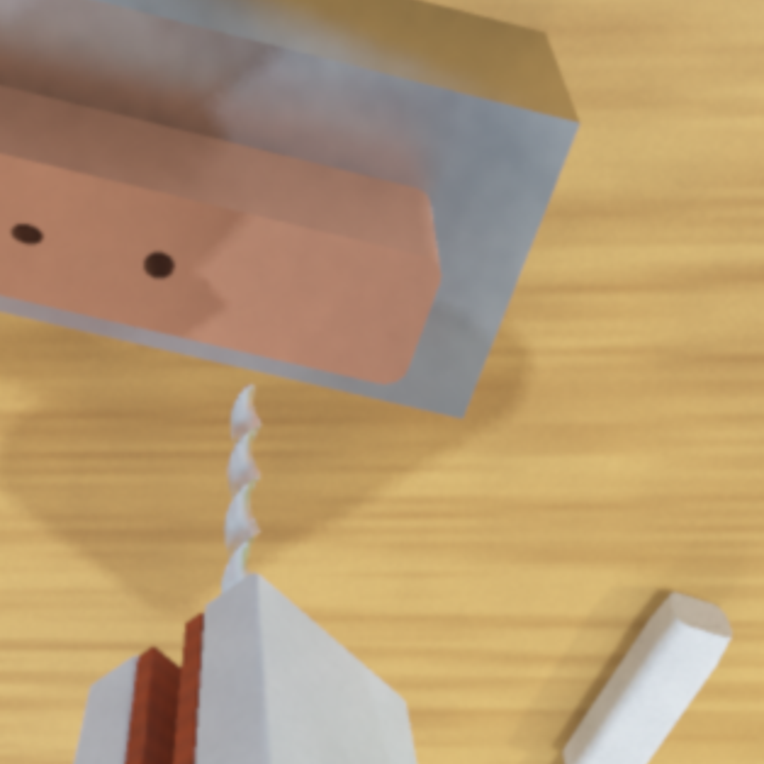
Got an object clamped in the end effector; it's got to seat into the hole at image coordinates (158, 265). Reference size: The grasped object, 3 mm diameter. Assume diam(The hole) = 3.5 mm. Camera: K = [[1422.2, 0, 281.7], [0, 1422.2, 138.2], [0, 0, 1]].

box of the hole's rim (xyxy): [143, 251, 174, 278]
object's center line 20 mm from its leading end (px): (241, 532)
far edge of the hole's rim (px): (157, 278)
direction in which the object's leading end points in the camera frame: [0.00, -0.42, 0.91]
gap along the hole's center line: 19.9 mm
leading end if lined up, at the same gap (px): (138, 371)
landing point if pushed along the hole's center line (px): (255, 287)
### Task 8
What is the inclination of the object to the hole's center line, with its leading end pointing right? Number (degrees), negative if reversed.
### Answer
-1
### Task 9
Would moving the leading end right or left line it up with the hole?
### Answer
left
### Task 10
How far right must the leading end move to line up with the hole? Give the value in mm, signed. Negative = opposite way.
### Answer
-10.8
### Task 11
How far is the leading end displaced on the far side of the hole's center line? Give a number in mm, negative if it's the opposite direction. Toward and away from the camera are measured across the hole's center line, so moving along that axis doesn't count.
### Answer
1.2
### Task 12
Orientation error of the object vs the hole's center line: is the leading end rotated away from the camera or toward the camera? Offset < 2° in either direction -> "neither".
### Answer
neither
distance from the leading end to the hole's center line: 10.9 mm
